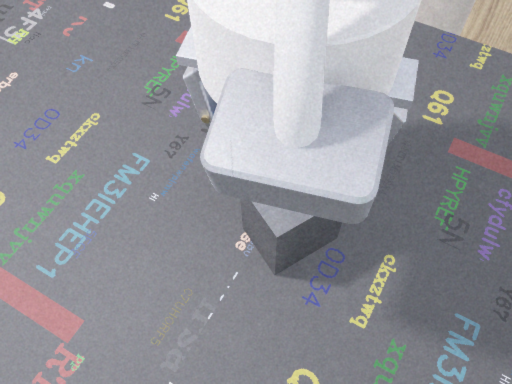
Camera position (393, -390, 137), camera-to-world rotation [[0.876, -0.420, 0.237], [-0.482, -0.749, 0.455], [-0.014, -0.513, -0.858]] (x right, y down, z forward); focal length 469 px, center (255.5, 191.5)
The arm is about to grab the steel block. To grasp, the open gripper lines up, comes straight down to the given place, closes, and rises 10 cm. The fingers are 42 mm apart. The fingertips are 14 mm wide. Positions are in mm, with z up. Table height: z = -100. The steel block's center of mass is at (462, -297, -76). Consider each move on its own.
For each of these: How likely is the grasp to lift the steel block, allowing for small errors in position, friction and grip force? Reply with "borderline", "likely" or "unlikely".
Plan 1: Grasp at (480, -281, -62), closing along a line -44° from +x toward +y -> unlikely
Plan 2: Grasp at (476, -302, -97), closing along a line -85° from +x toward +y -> borderline
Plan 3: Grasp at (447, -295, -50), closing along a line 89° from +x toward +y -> unlikely
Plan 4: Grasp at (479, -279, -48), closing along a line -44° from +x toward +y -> unlikely
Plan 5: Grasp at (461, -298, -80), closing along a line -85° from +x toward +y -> likely
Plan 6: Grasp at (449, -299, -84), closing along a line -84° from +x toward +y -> likely
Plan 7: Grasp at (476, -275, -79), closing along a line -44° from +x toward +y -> unlikely
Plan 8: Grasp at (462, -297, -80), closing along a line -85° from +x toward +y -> likely
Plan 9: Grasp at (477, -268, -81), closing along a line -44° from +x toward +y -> unlikely
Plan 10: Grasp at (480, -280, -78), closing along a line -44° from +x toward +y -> unlikely
